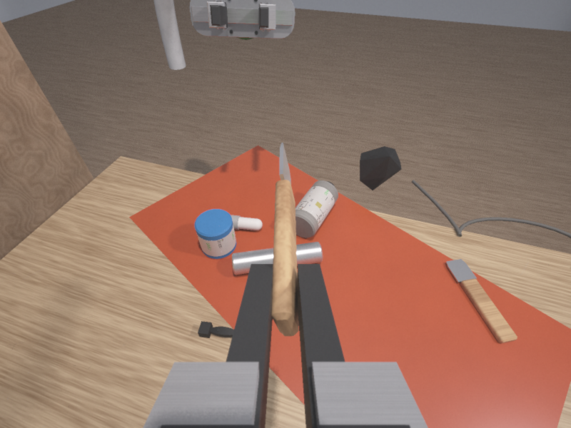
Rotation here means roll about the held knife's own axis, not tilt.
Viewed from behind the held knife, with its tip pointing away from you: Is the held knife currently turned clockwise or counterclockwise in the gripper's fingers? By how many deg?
counterclockwise, 11°
